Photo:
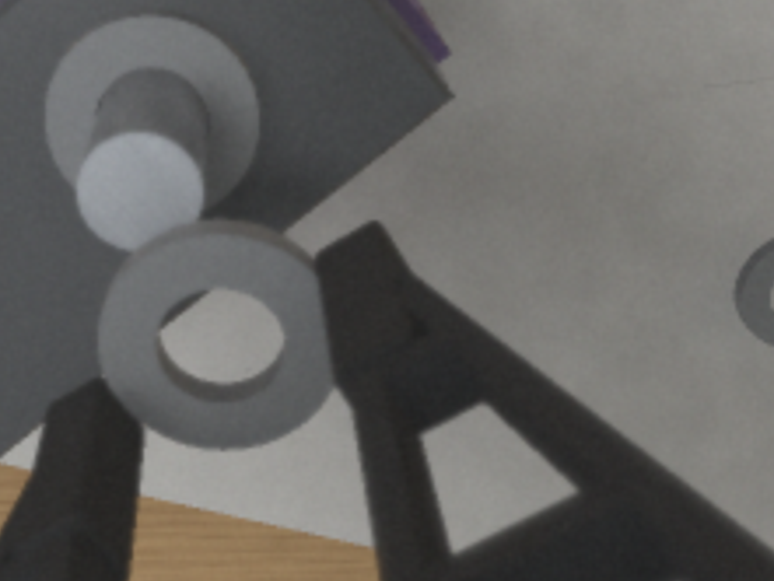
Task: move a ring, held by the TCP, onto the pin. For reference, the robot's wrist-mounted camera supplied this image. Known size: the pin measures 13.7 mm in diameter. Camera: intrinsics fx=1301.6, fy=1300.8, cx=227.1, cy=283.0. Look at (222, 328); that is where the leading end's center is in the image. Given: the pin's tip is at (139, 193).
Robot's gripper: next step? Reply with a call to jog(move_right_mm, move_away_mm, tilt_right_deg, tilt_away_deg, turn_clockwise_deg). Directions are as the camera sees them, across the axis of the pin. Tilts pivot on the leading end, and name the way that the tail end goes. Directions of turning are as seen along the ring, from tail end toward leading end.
jog(-10.3, -15.2, 2, -2, 0)

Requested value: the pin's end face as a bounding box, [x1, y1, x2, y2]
[77, 132, 202, 251]

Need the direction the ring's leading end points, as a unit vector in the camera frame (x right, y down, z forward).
[0.04, -0.44, 0.90]

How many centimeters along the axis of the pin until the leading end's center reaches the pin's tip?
0.09 cm

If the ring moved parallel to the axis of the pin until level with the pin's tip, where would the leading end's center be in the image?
(222, 325)
